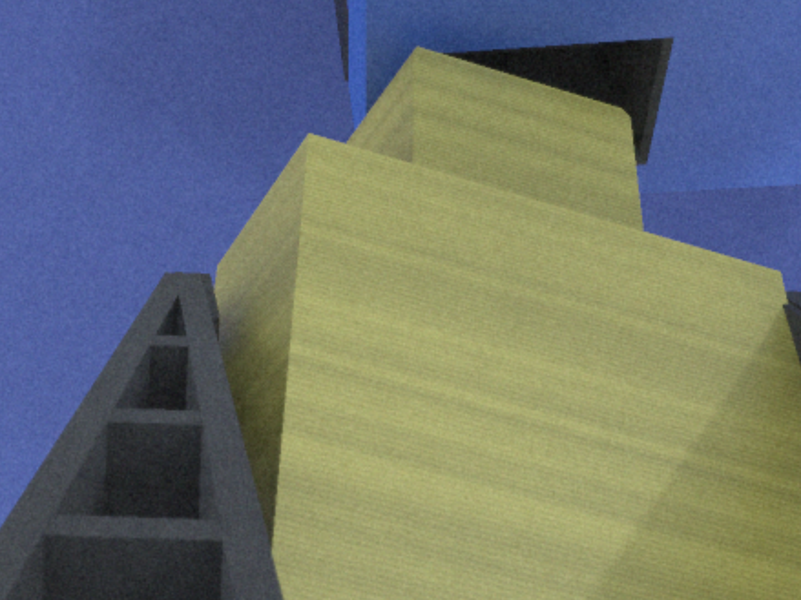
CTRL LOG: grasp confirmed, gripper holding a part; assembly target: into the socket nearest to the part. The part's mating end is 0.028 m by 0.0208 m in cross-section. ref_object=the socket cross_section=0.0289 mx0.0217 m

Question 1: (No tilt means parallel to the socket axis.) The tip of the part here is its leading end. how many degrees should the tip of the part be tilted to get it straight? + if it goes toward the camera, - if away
-2.0°

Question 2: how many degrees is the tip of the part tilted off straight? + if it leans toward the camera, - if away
+2.0°

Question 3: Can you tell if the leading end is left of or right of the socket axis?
left

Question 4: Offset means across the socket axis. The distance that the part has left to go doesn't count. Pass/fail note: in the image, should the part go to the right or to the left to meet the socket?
To the right

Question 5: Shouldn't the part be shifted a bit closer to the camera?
No

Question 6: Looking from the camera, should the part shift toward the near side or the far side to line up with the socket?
Far side

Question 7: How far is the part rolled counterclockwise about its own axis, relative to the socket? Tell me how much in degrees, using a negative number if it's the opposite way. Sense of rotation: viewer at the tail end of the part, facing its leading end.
-23.4

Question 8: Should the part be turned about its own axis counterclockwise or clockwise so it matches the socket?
counterclockwise

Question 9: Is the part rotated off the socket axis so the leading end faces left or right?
right

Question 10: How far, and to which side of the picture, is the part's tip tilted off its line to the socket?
7.8° to the right

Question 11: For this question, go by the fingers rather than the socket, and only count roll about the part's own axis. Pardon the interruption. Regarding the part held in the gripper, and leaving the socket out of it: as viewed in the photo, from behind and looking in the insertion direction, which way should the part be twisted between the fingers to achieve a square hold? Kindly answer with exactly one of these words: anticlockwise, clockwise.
anticlockwise

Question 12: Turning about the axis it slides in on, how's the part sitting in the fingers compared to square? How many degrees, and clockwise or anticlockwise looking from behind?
15.1 degrees clockwise
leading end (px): (481, 123)
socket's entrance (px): (533, 112)
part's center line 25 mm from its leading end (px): (486, 296)
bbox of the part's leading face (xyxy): [350, 46, 621, 193]
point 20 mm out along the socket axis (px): (565, 238)
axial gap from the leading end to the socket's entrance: 2.4 mm
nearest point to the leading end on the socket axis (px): (537, 126)
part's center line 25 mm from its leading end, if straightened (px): (516, 288)
